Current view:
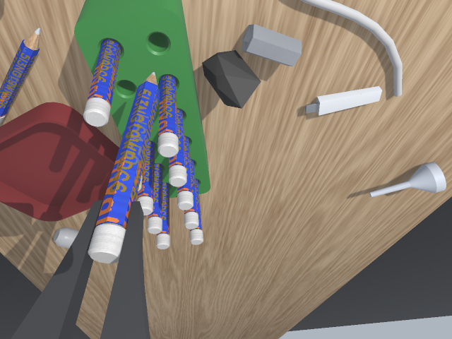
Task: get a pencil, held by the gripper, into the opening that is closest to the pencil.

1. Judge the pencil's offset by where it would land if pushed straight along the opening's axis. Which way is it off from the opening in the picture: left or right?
Left
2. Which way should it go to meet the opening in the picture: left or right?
Right
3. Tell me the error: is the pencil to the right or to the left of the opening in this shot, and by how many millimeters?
To the left, 2 millimeters
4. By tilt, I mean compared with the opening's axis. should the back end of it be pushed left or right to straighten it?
right
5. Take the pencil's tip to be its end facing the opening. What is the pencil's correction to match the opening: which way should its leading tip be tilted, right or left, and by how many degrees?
Left, 7 degrees
